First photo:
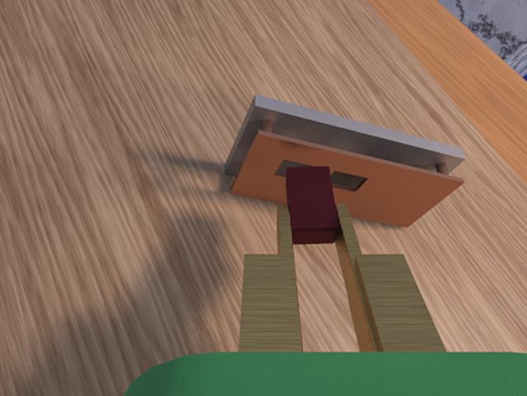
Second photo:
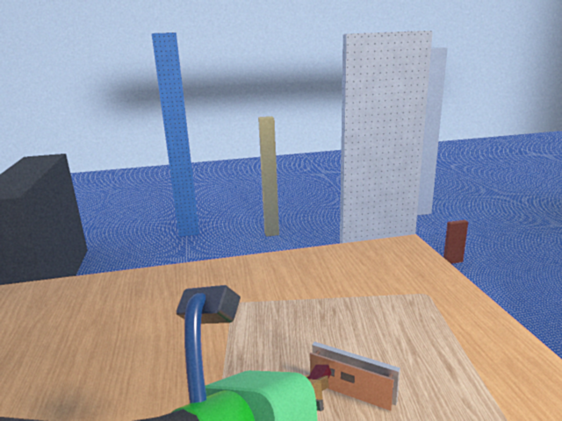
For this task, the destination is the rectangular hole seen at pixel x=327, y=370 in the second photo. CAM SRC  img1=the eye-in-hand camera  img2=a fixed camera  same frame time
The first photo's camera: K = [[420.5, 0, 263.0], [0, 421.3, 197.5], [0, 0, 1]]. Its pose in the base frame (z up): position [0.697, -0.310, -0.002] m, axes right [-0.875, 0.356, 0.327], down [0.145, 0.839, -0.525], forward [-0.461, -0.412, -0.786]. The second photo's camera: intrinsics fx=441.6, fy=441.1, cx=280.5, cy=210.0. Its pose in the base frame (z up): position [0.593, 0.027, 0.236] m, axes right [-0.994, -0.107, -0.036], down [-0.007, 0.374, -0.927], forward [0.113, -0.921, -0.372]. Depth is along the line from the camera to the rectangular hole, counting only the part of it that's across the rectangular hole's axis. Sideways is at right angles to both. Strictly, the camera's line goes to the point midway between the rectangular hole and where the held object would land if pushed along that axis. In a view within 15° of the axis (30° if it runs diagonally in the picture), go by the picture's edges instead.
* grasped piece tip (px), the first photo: [306, 173]
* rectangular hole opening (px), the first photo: [296, 171]
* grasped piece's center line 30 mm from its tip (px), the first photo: [313, 237]
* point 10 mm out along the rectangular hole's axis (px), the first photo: [297, 189]
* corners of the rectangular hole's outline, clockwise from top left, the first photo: [283, 159], [319, 167], [308, 182], [273, 174]
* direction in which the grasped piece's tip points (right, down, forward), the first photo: [-0.03, -0.82, 0.57]
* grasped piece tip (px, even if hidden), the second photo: [323, 368]
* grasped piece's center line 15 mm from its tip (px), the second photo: [319, 376]
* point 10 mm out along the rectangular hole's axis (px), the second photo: [324, 376]
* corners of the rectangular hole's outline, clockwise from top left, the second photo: [321, 364], [334, 369], [334, 377], [321, 372]
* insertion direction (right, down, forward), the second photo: [0.47, -0.34, 0.81]
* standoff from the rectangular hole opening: 9.9 mm
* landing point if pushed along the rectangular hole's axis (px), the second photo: [327, 363]
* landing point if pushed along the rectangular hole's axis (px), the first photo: [305, 155]
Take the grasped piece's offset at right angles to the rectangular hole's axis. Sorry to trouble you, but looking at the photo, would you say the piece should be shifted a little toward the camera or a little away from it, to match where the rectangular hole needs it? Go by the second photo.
away
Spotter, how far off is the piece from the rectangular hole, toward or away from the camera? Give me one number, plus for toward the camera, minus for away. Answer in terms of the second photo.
+10.2 mm
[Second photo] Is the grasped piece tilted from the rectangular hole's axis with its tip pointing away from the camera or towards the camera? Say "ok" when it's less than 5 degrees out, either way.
ok
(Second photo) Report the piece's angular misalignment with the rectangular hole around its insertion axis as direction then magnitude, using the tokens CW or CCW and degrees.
CCW 19
